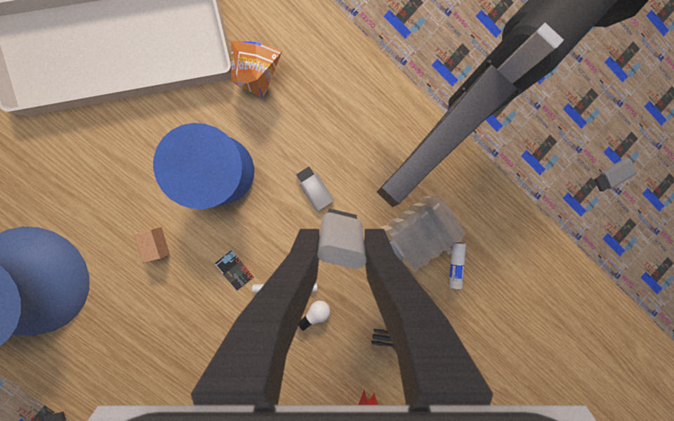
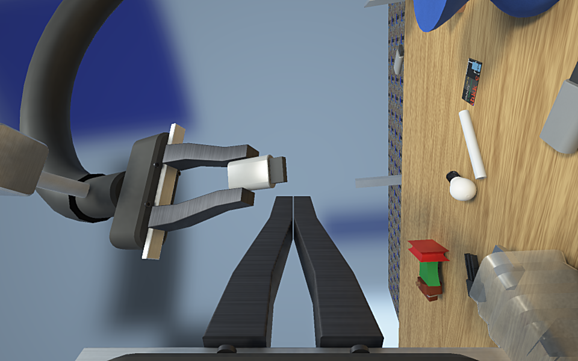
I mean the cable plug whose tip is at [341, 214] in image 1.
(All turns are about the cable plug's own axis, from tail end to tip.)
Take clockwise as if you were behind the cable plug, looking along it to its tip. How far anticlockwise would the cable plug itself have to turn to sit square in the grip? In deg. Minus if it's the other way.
15
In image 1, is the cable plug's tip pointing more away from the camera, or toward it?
away
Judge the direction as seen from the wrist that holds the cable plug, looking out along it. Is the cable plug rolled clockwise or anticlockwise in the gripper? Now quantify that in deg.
15 deg clockwise
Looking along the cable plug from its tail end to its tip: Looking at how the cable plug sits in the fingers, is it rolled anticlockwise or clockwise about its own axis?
clockwise
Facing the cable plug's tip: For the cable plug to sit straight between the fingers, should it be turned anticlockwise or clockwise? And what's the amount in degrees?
15 deg clockwise
